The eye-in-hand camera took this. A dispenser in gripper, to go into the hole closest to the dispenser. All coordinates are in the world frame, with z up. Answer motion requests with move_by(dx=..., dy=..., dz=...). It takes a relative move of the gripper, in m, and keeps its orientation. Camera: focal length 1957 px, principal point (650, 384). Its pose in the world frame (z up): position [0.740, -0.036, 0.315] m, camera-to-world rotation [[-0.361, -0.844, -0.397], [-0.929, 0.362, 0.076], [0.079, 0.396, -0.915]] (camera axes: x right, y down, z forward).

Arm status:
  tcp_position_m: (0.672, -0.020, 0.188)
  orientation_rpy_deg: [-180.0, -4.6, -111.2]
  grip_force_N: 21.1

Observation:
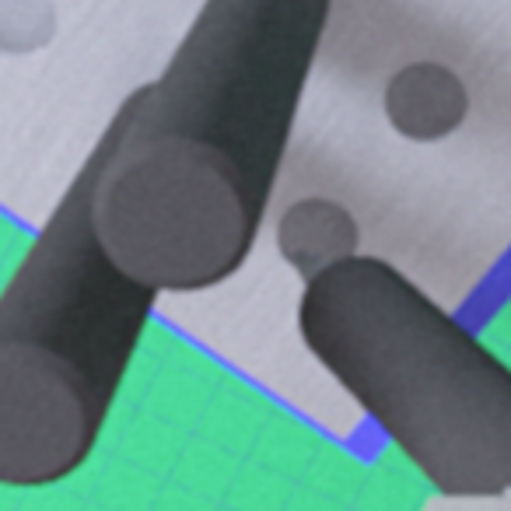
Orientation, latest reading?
[-180.0, -4.6, -111.2]

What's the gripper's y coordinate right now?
-0.020

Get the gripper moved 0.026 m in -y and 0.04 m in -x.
move_by(dx=-0.040, dy=-0.026, dz=0.000)

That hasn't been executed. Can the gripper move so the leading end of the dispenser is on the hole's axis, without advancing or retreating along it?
move_by(dx=-0.003, dy=0.000, dz=0.000)
